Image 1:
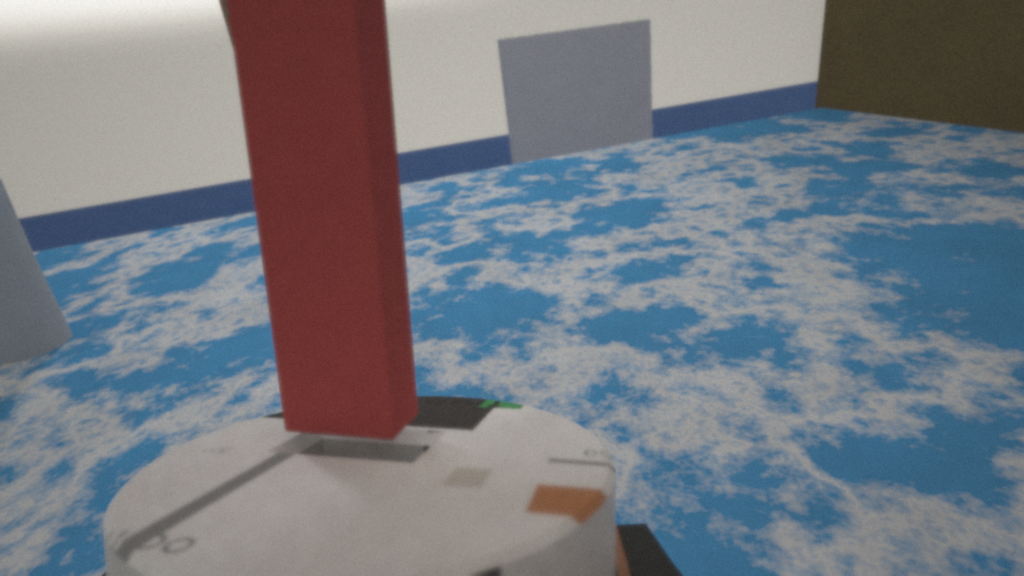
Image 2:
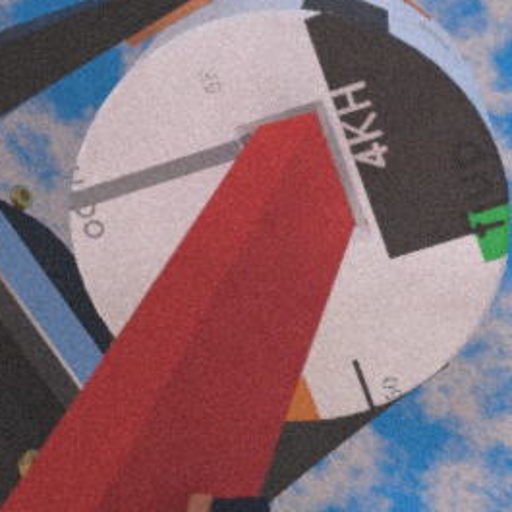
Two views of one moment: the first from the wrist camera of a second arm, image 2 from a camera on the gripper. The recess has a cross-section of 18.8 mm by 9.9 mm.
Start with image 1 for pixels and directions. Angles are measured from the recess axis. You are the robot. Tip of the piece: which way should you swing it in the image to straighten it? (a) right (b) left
b

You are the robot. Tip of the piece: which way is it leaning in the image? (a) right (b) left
a

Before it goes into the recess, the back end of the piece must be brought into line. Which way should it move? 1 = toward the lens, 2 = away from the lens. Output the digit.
2

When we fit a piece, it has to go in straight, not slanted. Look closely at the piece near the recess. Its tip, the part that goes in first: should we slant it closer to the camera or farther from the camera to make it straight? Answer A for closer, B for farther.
A

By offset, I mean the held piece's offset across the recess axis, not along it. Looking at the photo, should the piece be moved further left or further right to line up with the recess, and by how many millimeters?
Further right, 1.0 mm

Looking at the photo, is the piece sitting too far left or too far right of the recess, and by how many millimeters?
Too far left, 1.0 mm

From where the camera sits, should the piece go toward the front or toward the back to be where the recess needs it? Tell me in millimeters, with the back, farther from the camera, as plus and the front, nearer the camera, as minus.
-2.2 mm

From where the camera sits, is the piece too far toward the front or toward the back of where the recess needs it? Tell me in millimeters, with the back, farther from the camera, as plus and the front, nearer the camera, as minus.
+2.2 mm

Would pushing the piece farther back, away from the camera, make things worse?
Yes
